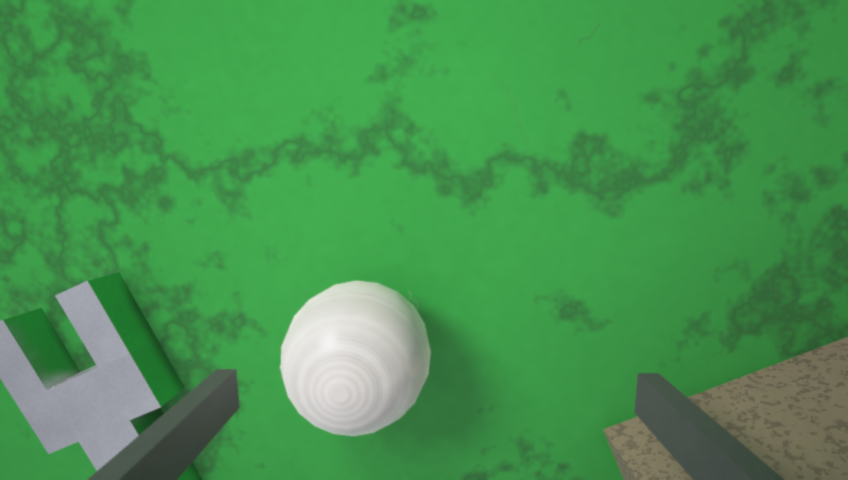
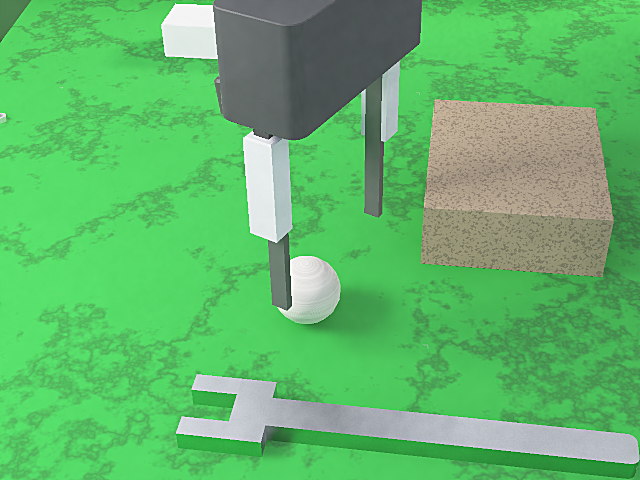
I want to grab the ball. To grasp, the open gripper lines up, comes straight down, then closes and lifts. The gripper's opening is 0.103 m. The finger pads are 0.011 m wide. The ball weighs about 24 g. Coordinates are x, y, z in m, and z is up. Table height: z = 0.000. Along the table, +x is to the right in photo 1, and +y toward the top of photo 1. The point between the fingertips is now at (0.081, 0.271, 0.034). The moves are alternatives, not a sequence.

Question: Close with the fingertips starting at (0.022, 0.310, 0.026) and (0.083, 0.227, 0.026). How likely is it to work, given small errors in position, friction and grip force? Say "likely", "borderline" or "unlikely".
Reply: likely

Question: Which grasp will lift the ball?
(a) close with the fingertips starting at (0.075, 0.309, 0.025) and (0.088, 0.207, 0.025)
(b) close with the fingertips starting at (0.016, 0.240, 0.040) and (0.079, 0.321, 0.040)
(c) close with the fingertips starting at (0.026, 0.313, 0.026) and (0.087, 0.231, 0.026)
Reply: (c)

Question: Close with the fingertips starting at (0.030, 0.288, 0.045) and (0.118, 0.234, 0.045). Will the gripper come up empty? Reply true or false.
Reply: true

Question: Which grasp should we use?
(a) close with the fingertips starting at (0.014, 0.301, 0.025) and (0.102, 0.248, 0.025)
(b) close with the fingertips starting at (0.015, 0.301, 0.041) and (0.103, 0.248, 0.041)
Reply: (a)

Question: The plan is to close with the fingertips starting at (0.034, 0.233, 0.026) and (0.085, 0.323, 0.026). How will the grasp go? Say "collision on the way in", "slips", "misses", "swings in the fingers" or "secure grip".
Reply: secure grip

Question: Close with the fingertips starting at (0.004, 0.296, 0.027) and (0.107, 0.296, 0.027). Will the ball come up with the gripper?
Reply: No.

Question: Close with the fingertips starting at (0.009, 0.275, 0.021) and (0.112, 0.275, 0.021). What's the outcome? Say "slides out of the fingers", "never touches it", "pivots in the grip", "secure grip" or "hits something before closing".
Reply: secure grip

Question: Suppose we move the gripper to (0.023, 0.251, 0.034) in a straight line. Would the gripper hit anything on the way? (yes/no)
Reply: no

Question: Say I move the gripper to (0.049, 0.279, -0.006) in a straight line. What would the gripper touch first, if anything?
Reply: The table

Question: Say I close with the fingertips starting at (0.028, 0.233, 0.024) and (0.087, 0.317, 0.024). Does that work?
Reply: Yes.

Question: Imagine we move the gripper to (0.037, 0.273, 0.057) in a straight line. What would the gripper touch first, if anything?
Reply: Nothing
